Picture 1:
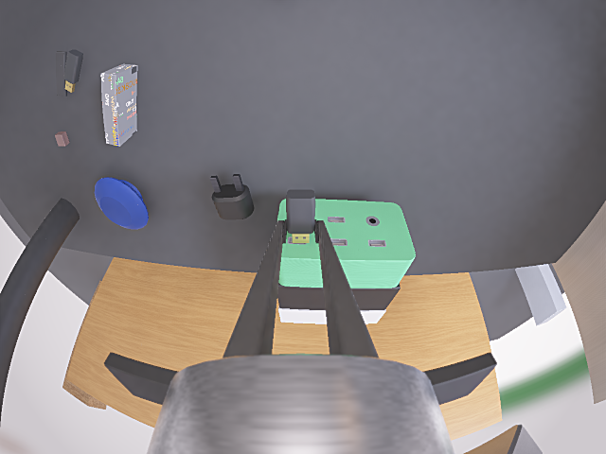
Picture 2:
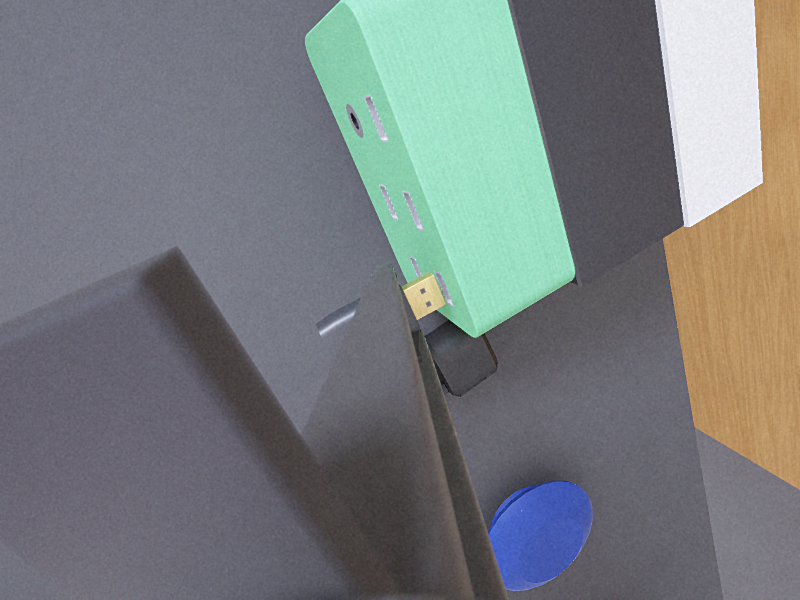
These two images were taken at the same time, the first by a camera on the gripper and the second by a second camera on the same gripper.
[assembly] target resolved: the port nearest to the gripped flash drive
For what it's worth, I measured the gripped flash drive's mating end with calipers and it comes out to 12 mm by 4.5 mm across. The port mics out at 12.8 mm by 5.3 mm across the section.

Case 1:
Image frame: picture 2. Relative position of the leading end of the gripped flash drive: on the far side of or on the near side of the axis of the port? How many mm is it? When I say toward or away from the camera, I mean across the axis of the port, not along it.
Near side, 3.2 mm

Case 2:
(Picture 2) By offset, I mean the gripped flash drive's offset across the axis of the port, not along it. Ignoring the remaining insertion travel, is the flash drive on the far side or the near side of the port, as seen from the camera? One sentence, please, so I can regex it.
It is on the near side.

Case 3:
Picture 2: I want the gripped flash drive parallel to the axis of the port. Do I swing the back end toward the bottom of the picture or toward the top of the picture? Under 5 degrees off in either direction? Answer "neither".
neither

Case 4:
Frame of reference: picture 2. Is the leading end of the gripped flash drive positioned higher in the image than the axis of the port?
Yes

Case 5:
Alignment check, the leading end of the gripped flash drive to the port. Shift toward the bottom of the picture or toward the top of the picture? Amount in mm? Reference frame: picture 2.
Down, 1.4 mm
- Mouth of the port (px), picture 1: (297, 240)
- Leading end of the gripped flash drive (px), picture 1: (300, 240)
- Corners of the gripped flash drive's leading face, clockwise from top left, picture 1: (292, 238), (308, 238), (309, 243), (292, 243)
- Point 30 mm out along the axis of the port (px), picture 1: (296, 211)
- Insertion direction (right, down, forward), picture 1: [0.00, 0.69, 0.72]
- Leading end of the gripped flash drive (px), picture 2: (437, 287)
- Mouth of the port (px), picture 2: (444, 288)
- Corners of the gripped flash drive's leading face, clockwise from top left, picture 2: (429, 271), (433, 274), (446, 304), (441, 300)
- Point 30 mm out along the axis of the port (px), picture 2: (370, 331)
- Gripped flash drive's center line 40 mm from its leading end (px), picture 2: (334, 343)
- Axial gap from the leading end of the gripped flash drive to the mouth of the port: 2.7 mm
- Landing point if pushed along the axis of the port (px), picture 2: (444, 284)
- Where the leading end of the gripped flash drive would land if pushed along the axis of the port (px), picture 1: (300, 243)
